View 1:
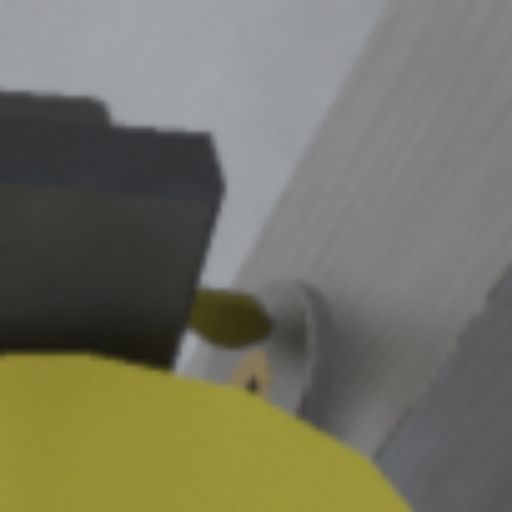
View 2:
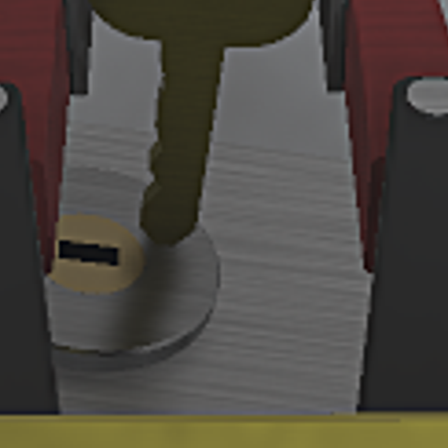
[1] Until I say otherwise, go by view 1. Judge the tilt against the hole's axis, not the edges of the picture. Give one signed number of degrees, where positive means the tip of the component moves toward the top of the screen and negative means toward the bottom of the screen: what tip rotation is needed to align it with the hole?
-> -7
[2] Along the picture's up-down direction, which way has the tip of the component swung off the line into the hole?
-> Upward
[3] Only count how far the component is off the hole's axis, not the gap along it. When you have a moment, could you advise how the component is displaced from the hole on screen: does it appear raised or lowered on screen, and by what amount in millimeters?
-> Raised, 8.9 mm
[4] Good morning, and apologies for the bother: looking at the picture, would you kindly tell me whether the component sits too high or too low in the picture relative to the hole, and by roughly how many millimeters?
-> Too high, by 8.9 mm
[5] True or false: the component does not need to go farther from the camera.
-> False
